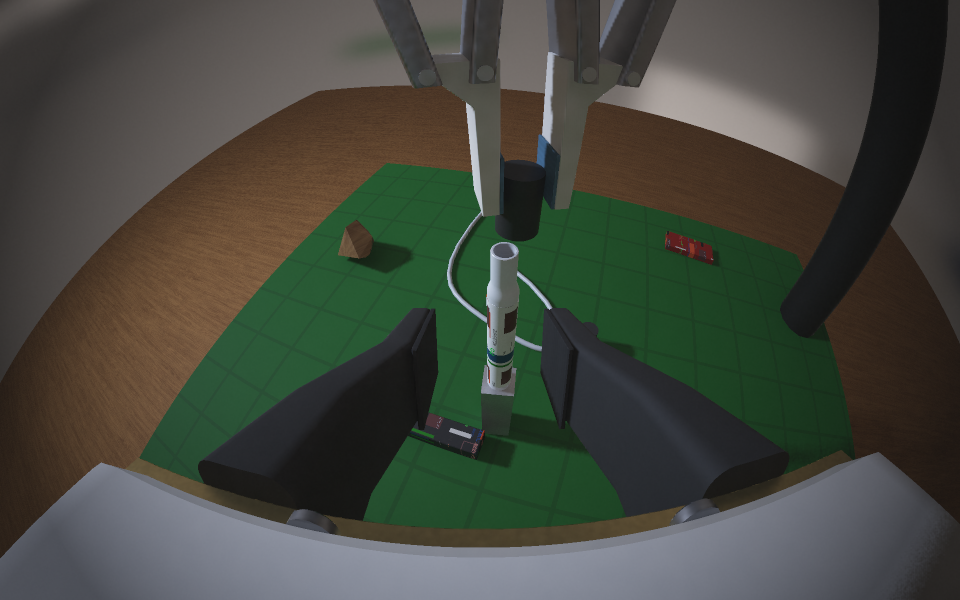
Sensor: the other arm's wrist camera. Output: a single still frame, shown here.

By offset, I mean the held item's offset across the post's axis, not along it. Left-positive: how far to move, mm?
4 mm

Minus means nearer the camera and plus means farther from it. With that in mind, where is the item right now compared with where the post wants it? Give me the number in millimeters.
+1 mm

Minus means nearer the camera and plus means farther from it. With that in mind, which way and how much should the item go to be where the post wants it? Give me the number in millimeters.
-1 mm

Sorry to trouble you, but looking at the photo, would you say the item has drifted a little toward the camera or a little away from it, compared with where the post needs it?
away
